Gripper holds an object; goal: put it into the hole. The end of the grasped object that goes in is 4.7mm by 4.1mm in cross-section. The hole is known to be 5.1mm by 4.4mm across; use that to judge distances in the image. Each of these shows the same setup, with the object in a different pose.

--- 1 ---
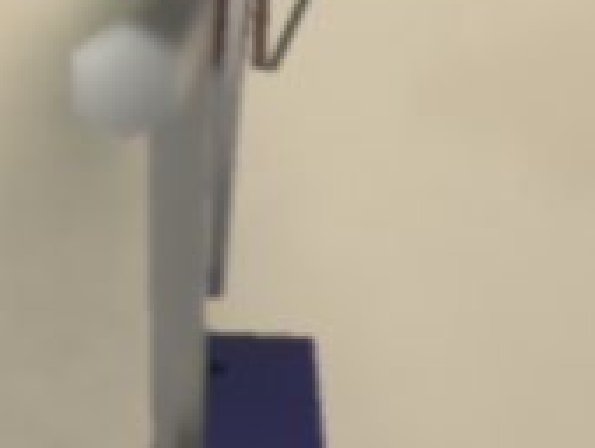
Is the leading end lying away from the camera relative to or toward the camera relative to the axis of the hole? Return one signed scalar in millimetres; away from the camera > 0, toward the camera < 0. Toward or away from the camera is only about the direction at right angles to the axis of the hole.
+2.6
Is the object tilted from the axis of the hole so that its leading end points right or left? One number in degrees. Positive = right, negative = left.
-2

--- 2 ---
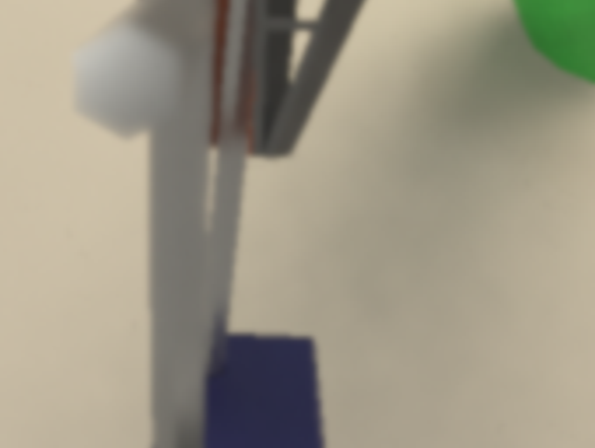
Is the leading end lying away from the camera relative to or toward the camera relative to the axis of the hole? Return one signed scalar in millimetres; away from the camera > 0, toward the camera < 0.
-2.8
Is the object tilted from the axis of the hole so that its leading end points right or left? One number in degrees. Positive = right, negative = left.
-4
